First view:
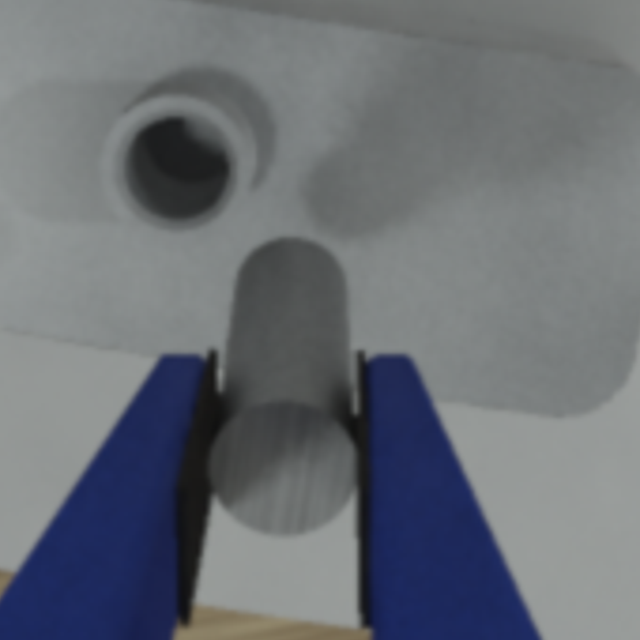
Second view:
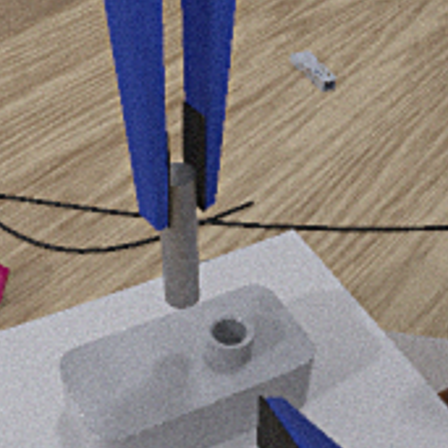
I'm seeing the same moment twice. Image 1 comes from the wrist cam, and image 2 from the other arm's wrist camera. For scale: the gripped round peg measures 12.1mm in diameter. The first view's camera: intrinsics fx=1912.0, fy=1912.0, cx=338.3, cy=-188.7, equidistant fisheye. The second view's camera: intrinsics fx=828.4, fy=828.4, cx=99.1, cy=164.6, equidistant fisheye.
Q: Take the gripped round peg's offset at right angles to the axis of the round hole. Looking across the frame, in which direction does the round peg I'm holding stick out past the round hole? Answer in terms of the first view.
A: To the right.

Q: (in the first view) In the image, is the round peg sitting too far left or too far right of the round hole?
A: Right

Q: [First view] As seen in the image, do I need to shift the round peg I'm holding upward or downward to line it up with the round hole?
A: upward

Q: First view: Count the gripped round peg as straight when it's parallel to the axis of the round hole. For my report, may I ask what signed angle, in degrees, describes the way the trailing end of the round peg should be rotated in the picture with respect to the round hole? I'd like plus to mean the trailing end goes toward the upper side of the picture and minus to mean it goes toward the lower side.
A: +2.2°
